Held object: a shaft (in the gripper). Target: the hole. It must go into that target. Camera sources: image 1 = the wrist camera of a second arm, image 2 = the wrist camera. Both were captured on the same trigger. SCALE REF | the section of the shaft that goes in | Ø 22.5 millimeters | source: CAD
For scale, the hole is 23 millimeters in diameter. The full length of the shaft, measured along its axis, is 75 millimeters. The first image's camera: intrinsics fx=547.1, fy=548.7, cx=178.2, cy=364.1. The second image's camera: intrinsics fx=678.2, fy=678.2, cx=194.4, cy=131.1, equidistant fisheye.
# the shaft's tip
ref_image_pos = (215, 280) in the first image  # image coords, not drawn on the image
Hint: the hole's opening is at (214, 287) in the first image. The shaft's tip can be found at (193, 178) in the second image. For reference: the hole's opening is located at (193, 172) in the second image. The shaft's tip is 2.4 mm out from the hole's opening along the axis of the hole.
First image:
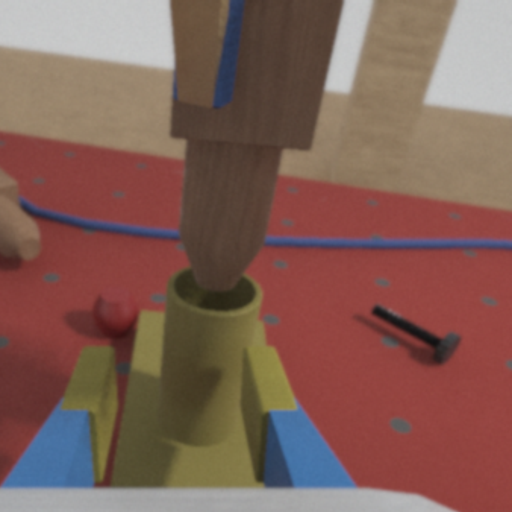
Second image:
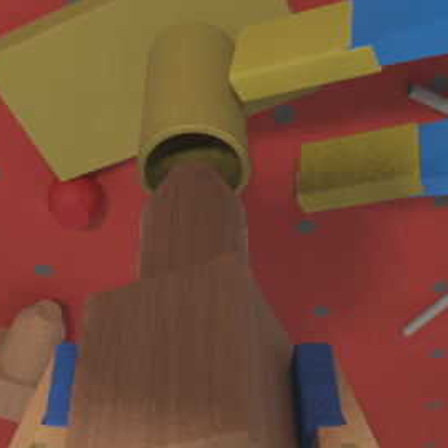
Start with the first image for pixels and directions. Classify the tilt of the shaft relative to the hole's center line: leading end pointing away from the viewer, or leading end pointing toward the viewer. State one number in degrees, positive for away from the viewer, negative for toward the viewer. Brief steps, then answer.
If it were straight, the shaft would be seen about 59° from end-on
It's seen about 60° from end-on
Its back end leans 60 - 59 = 1° away from the viewer, so its leading end points toward the viewer
Answer: -1
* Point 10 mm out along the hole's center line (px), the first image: (219, 255)
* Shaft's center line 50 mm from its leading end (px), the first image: (243, 80)
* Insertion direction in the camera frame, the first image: [-0.08, 0.77, 0.64]
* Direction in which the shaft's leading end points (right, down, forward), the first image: [-0.08, 0.77, 0.64]
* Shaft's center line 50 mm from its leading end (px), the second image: (193, 360)
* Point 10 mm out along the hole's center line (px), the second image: (193, 201)
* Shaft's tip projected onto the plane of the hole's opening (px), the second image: (193, 172)
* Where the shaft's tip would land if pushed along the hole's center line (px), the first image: (214, 287)
